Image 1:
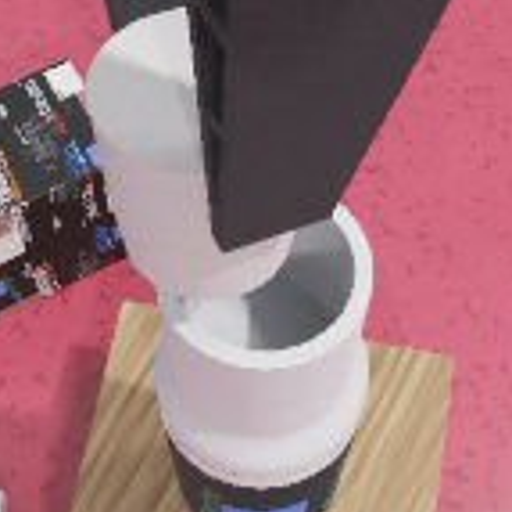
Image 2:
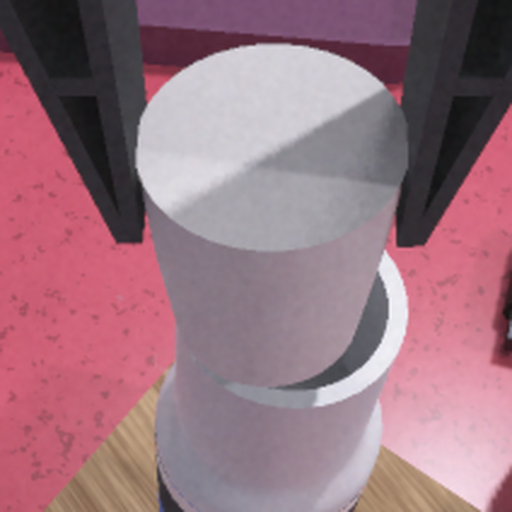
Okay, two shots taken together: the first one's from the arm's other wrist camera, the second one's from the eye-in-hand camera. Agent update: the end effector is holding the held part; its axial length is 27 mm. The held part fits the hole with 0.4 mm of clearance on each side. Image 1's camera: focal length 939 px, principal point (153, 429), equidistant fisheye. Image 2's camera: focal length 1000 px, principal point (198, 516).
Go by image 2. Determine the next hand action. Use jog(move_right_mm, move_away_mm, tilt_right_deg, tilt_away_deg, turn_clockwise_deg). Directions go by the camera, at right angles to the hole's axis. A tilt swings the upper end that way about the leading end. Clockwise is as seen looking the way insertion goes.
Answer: jog(2.9, 6.8, 4, -4, 0)
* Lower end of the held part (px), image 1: (207, 229)
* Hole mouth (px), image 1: (263, 266)
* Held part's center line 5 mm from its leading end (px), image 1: (207, 205)
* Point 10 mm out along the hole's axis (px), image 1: (264, 228)
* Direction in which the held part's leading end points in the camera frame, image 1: [0.05, 0.41, 0.91]
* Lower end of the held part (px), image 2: (266, 309)
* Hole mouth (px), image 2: (291, 303)
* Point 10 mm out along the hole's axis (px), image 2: (299, 258)
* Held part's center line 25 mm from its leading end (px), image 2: (271, 154)
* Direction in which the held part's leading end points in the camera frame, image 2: [0.05, 0.41, 0.91]
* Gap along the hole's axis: 8.7 mm
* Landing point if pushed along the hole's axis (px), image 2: (261, 345)
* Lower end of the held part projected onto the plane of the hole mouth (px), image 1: (210, 261)

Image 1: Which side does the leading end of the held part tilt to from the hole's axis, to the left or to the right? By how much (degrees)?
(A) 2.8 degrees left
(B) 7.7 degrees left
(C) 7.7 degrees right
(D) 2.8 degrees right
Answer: A
